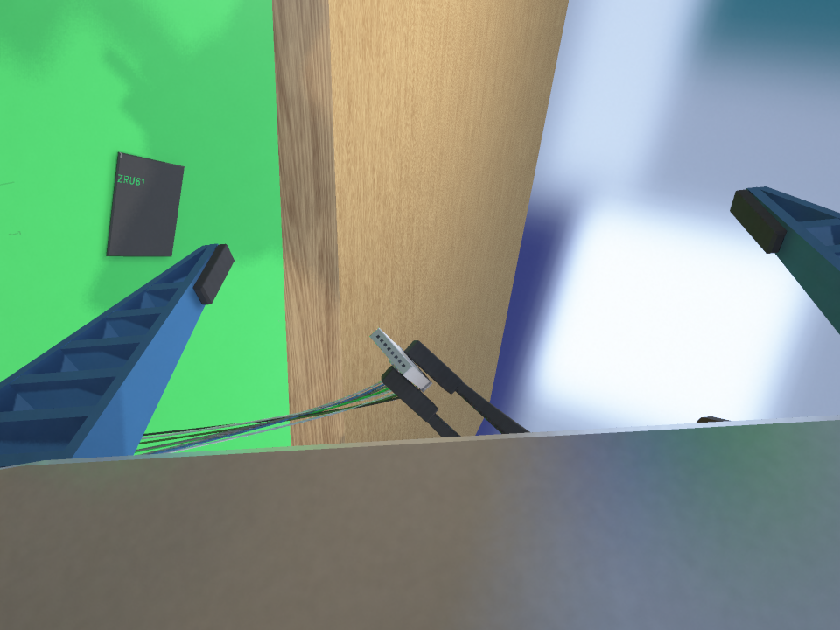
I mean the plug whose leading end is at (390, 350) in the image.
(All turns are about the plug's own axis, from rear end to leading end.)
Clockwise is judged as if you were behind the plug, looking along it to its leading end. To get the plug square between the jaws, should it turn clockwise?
yes
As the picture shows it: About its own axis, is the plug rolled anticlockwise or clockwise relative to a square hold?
clockwise
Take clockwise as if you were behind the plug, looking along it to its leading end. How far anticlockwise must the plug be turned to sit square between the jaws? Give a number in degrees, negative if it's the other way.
-6
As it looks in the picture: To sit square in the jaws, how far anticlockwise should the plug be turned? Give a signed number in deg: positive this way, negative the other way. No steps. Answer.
6
